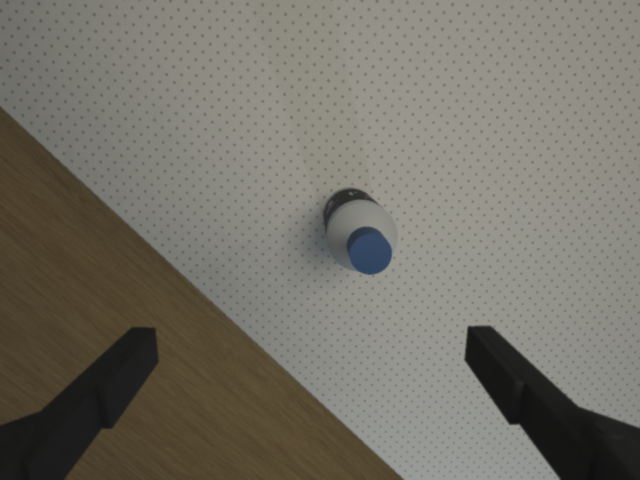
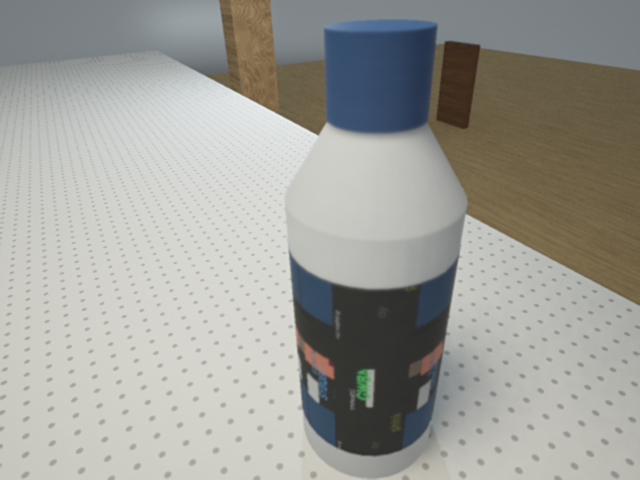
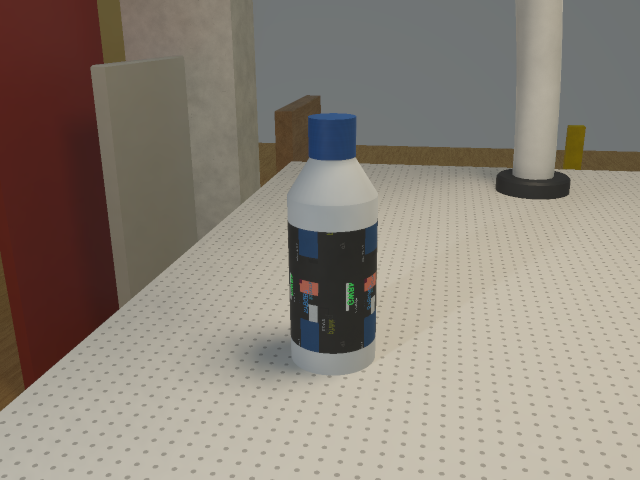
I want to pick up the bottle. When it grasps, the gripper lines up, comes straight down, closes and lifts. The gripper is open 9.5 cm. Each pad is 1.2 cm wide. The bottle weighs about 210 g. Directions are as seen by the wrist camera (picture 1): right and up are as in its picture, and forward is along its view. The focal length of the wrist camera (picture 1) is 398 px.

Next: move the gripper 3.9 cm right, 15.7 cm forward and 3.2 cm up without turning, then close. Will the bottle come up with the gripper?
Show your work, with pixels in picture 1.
Open fingertips: (304, 239) and (439, 239)
Their height above the table: 13.2 cm
Way in: clear.
The fingers overlap it by 2.2 cm from their tips.
Width at the pads: 2.8 cm
Once gripped, the pads press on it head-on.
Weight: about 210 g
Center of mass: (356, 226), 0.5 cm horizontally from the middle of where it's gripped
The pads can hold that.
Answer: Yes
